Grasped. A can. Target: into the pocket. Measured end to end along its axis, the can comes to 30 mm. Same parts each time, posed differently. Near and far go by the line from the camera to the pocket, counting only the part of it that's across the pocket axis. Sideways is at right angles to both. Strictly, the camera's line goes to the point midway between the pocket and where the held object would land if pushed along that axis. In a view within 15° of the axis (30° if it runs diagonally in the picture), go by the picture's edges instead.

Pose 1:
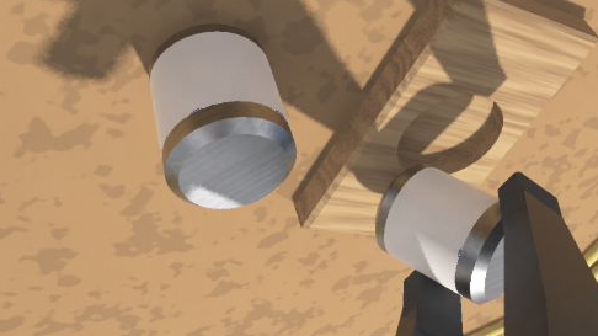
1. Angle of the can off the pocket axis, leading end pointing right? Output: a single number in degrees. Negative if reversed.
-33
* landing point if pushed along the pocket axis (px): (390, 180)

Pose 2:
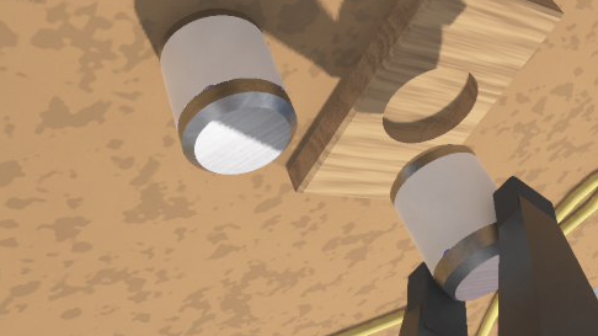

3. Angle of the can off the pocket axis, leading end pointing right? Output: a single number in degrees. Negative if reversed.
-3
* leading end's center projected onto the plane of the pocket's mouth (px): (395, 108)

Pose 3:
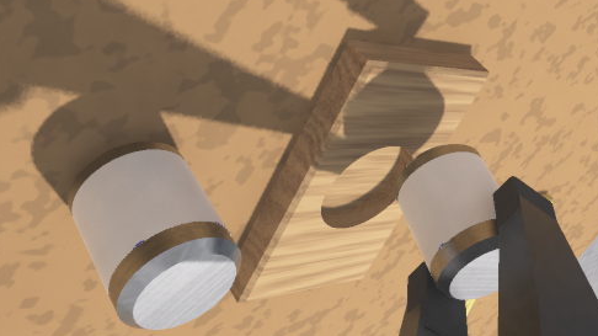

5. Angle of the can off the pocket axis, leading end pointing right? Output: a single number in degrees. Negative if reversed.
+12
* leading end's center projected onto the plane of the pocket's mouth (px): (410, 142)

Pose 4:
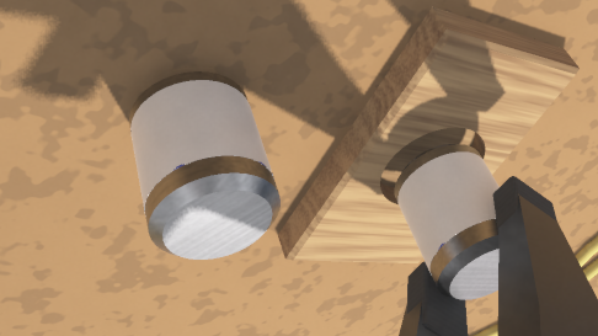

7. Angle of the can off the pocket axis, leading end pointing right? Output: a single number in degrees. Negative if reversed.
0
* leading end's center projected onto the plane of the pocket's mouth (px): (433, 168)

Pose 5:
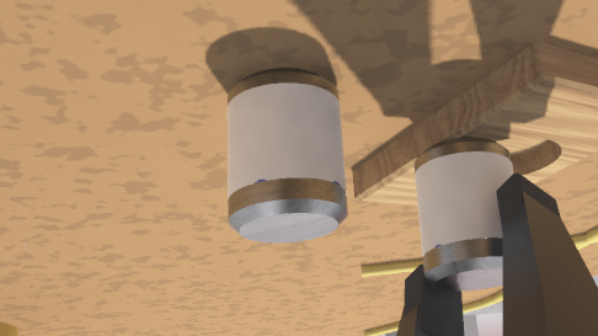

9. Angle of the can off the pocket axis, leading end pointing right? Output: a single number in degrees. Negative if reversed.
+1
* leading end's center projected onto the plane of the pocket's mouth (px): (460, 151)

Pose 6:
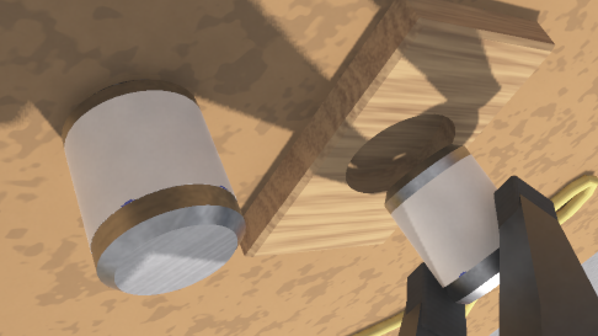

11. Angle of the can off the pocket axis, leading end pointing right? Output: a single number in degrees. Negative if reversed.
-6
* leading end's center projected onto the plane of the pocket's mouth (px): (412, 156)

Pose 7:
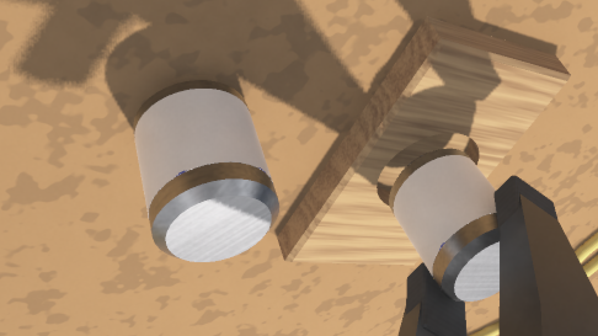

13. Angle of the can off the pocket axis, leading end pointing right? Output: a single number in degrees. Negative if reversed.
-7
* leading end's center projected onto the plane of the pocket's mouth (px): (422, 169)

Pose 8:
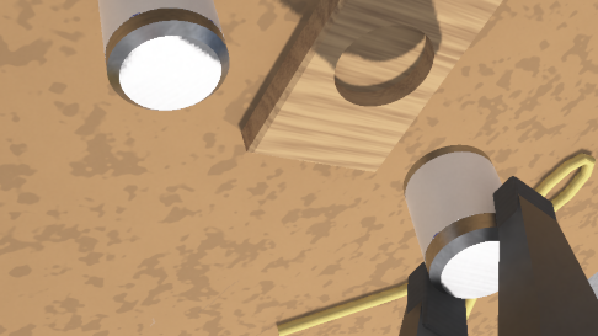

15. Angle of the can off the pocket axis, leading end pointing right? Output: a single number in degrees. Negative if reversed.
+5
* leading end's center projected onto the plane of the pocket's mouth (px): (403, 91)
